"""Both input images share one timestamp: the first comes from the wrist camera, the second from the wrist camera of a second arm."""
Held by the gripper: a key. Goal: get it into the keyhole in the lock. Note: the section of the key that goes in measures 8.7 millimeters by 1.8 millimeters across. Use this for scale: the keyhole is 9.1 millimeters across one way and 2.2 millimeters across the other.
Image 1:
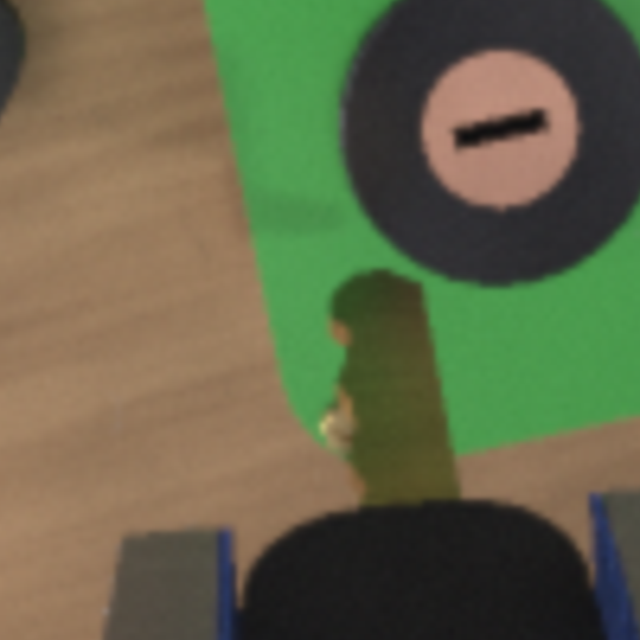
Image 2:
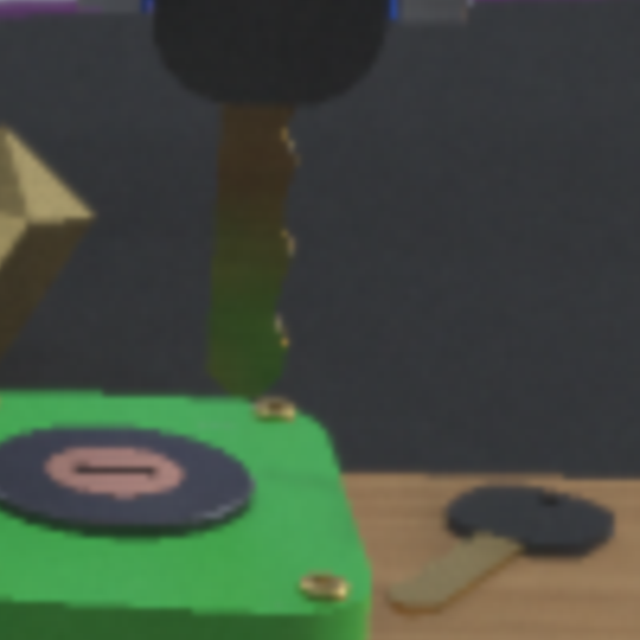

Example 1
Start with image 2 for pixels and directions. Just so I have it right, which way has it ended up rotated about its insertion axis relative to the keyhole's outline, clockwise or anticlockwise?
Clockwise

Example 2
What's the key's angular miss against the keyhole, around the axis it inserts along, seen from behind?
7 degrees clockwise

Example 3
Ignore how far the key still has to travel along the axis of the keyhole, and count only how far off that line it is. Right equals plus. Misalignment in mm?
13.7 mm

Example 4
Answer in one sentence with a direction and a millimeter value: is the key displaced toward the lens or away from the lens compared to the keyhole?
It is displaced 9.3 mm away from the lens.

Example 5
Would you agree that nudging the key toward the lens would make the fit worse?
No
